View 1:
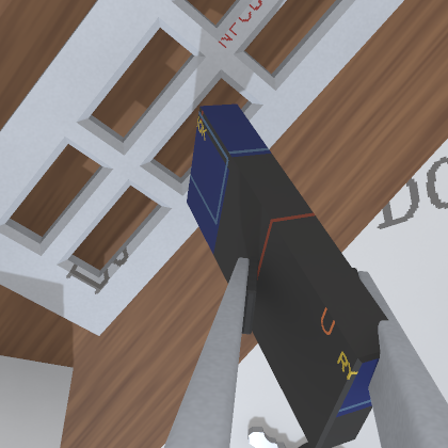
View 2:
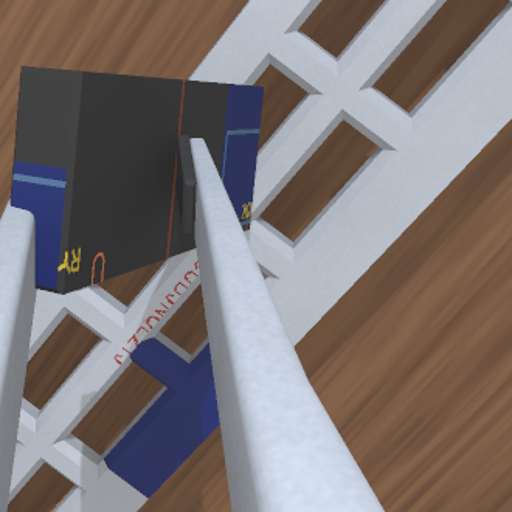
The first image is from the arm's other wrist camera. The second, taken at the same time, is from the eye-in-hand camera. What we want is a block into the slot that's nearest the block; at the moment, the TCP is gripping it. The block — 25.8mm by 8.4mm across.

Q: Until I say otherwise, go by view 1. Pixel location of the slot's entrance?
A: [201, 135]
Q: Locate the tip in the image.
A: [209, 153]
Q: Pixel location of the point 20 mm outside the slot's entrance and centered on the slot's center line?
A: [207, 169]
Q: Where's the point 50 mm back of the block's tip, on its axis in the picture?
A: [310, 324]
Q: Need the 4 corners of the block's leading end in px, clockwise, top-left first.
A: [201, 106], [233, 105], [217, 194], [188, 198]
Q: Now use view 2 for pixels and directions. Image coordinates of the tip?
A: [236, 155]
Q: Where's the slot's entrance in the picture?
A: [245, 134]
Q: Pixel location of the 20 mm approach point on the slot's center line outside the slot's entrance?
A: [239, 166]
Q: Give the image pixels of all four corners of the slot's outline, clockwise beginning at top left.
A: [269, 65], [310, 96], [223, 199], [184, 170]
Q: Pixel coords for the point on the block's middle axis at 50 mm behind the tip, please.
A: [106, 171]
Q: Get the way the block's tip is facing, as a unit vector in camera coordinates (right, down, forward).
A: [0.46, -0.02, 0.89]
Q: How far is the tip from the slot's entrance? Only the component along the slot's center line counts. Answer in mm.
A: 12.4 mm
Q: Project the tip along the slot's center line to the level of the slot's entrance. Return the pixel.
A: [240, 136]
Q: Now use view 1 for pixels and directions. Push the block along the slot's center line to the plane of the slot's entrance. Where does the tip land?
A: [205, 133]
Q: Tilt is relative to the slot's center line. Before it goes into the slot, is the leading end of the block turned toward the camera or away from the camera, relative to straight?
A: toward
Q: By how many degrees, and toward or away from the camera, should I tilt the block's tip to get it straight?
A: 17 degrees, away from the camera.
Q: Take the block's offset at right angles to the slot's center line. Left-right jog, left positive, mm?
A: 1.2 mm
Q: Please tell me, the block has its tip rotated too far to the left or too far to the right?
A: Too far to the left.
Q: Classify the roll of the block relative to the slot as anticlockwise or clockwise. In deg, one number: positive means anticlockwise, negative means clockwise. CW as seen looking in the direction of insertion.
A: 35
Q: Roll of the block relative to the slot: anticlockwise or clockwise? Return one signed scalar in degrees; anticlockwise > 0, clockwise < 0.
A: 35
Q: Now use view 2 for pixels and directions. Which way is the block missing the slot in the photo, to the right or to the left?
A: It's missing it to the left.
